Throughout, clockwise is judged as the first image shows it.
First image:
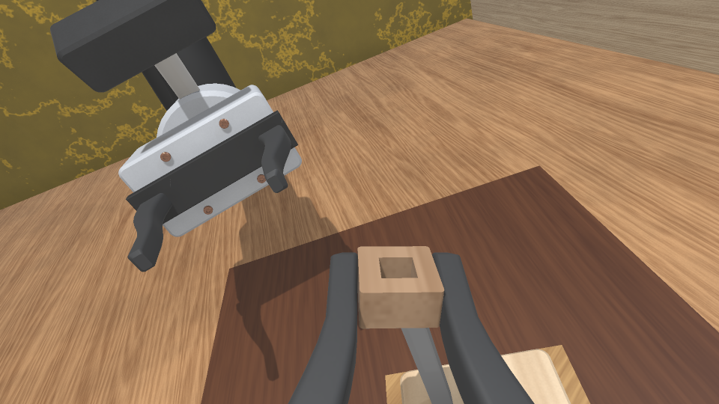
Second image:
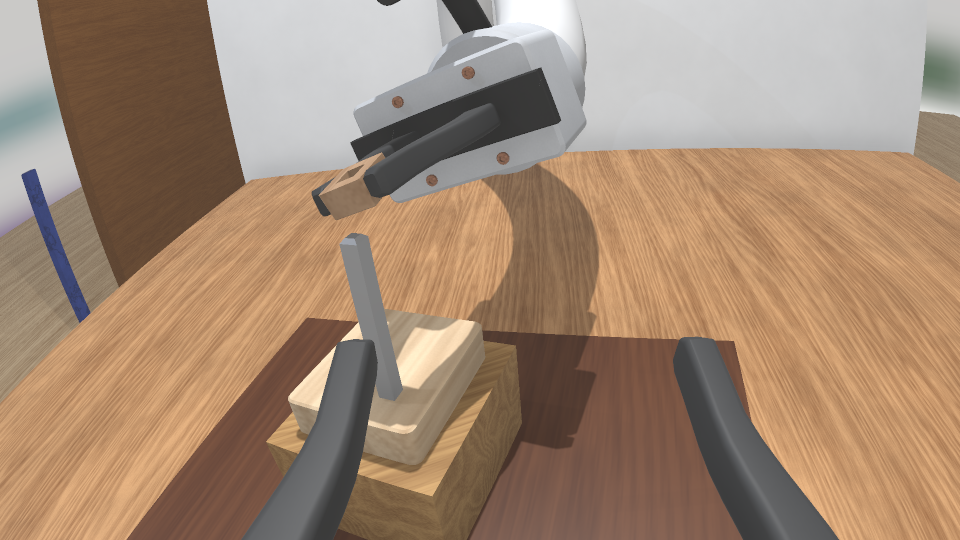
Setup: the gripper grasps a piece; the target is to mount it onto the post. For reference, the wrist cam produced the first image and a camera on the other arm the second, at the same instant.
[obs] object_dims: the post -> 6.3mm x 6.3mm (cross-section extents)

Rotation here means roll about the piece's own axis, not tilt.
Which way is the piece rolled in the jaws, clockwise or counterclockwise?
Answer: Counterclockwise
